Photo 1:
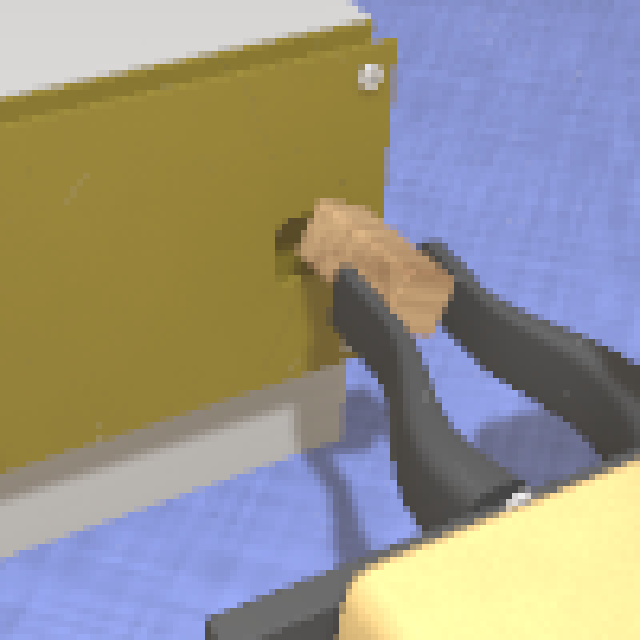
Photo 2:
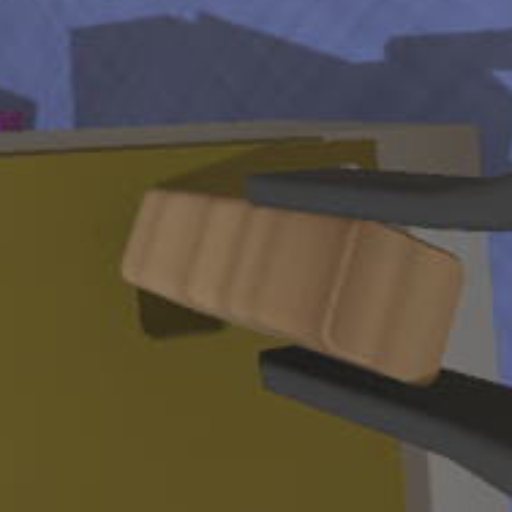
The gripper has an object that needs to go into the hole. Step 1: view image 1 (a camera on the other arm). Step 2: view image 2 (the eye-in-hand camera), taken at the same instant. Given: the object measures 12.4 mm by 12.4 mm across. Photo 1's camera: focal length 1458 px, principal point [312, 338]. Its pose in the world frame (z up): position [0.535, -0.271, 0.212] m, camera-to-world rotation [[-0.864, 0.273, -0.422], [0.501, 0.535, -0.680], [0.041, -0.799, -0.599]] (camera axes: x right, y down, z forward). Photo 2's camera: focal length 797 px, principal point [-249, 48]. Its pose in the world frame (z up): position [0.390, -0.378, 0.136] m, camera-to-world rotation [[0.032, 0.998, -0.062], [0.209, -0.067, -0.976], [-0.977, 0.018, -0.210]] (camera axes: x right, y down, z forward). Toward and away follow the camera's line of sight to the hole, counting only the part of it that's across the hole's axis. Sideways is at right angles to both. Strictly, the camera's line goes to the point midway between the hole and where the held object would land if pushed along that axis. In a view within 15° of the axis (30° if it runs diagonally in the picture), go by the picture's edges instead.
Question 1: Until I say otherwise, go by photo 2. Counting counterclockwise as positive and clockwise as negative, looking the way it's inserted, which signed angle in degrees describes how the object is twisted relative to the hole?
-24.7°
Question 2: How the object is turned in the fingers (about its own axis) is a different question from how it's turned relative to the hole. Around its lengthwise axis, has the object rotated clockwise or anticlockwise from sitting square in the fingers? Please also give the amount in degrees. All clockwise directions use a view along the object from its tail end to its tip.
24.7° clockwise
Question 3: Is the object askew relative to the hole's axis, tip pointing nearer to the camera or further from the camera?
Further
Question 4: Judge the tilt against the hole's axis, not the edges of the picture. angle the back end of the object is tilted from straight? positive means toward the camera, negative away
+3.0°
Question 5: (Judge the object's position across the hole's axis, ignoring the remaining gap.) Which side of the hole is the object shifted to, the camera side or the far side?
The camera side, 4 mm.
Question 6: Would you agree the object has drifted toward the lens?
Yes
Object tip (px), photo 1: [331, 231]
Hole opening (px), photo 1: [309, 246]
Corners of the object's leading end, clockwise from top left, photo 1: [318, 196], [369, 206], [344, 264], [293, 256]
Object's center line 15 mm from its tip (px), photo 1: [375, 268]
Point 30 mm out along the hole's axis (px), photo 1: [395, 331]
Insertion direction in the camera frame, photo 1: [-0.50, -0.54, 0.68]
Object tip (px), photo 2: [173, 247]
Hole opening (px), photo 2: [187, 278]
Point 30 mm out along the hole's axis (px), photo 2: [436, 350]
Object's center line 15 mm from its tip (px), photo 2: [269, 270]
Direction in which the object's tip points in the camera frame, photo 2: [-0.16, 0.08, 0.98]
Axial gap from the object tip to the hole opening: 0.1 cm
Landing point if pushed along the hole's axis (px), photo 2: [167, 246]
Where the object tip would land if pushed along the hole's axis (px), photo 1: [329, 229]
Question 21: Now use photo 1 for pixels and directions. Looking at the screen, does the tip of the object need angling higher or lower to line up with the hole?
Higher
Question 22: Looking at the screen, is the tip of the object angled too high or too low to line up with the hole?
Too low
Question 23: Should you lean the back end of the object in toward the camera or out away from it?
away
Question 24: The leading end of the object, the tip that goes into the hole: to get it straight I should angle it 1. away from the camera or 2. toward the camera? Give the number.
2
